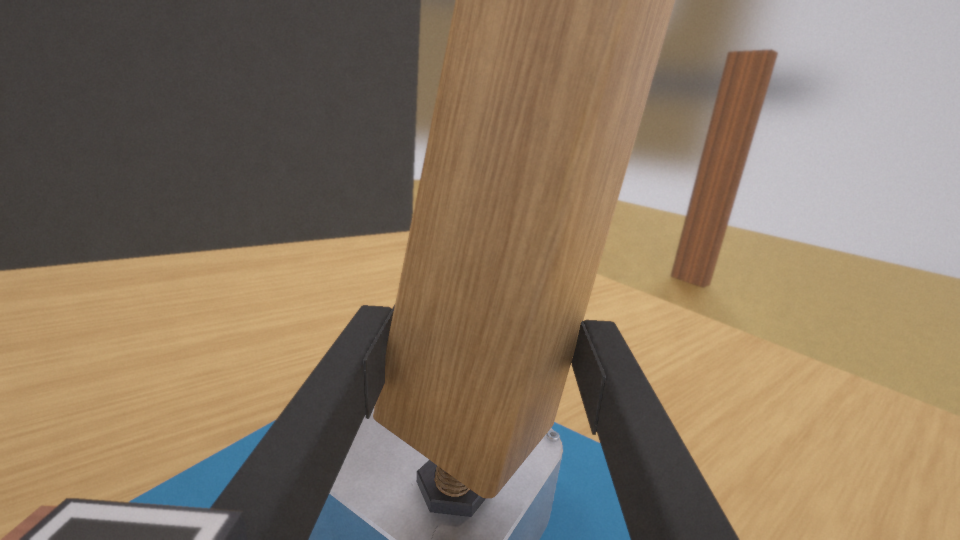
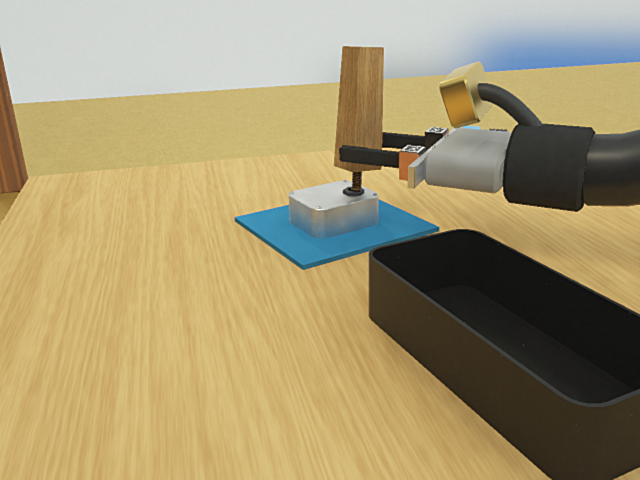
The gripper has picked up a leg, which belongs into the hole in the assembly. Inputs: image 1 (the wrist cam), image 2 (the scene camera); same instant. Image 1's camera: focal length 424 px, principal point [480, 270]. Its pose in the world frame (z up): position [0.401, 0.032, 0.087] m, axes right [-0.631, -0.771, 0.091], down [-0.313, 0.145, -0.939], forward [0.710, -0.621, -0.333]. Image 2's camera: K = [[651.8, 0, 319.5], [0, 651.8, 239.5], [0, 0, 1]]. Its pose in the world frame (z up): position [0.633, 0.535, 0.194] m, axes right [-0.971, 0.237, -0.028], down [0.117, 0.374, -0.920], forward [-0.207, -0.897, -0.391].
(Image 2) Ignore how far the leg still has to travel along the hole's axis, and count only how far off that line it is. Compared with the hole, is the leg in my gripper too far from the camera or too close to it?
It's too close to the camera.

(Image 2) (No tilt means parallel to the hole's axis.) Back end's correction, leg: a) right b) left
b

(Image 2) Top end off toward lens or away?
away

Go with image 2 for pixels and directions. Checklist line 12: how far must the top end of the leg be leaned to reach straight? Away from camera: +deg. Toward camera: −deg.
-6°

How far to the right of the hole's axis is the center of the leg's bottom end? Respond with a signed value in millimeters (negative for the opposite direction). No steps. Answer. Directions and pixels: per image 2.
3

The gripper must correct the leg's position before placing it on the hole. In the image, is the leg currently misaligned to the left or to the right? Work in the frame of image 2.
To the right

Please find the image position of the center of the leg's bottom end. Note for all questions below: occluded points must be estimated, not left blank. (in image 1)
[452, 481]

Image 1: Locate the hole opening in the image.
[455, 474]

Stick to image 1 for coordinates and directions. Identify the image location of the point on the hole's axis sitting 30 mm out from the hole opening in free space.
[464, 378]

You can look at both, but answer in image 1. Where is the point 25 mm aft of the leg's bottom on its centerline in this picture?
[471, 403]

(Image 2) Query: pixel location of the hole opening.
[353, 189]

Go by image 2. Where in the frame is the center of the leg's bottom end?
[356, 189]

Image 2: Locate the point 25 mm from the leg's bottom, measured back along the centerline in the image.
[357, 162]

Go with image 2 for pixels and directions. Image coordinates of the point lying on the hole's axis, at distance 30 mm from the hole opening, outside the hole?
[353, 158]

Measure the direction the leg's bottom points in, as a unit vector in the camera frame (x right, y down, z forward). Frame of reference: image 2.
[-0.03, 0.96, 0.30]

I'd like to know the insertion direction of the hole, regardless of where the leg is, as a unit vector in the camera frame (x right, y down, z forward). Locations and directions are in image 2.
[0.03, 0.92, 0.39]

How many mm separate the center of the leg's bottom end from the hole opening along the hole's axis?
1 mm

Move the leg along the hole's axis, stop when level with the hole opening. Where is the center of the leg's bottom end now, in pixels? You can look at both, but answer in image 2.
[356, 189]

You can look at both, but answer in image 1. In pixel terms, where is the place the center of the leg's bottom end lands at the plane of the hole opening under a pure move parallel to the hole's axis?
[452, 483]

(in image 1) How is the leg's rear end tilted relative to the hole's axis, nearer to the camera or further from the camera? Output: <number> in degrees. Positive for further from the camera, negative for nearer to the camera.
0
